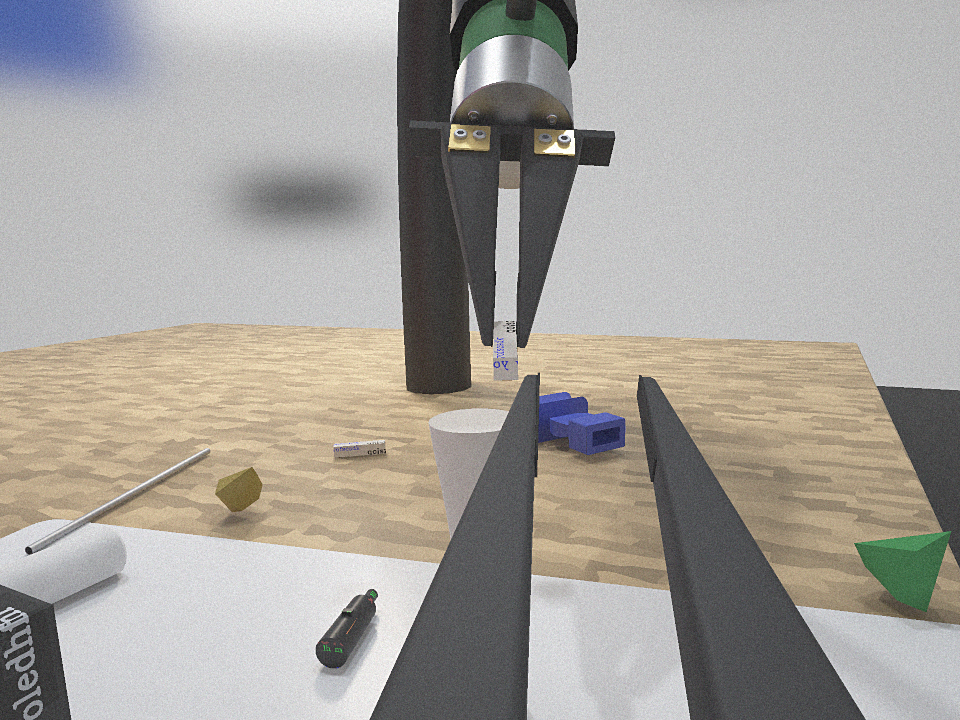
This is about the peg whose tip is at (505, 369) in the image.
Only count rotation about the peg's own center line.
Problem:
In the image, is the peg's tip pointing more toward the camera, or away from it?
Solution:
Toward
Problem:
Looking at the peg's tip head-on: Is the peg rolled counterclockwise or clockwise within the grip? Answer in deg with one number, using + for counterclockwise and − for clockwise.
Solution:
5
